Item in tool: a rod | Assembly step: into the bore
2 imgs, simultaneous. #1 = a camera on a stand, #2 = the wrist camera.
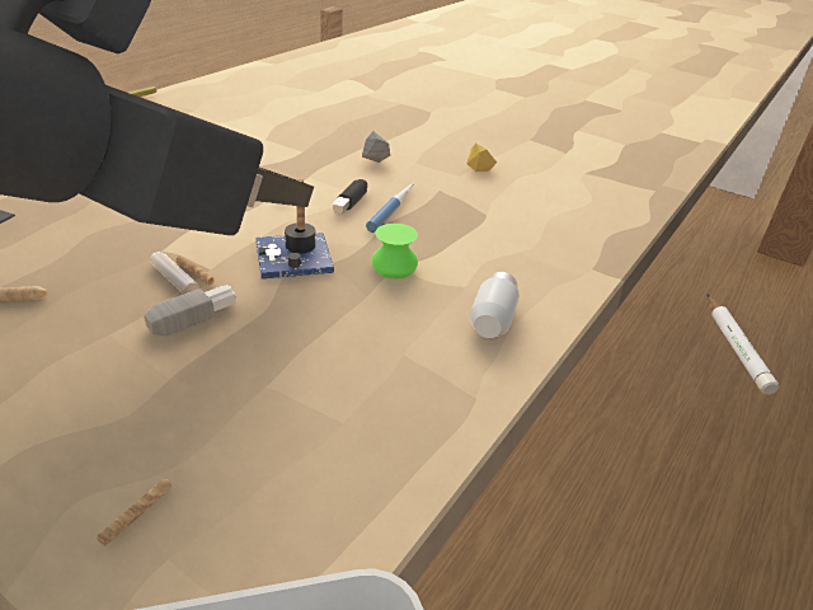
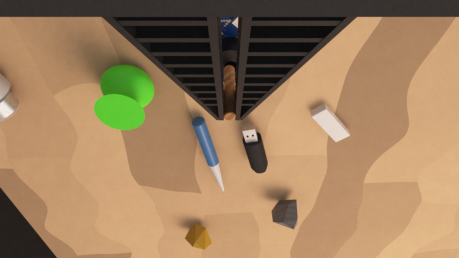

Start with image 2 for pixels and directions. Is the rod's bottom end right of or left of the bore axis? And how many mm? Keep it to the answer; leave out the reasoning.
0.9 mm left
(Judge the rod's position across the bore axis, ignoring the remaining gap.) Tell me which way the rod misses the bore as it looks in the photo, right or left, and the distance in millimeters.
Left, 0.9 millimeters
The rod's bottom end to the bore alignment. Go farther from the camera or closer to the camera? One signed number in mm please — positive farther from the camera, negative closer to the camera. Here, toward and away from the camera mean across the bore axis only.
0.0
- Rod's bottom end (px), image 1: (301, 228)
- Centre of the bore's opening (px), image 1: (300, 230)
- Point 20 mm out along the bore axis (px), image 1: (299, 202)
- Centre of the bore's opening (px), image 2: (231, 66)
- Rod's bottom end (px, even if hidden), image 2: (229, 68)
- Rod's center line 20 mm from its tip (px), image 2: (229, 95)
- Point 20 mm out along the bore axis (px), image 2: (231, 92)
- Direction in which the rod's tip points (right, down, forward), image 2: [0.00, -0.73, 0.69]
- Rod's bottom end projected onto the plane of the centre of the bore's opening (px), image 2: (229, 67)
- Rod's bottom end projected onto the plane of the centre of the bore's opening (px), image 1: (301, 230)
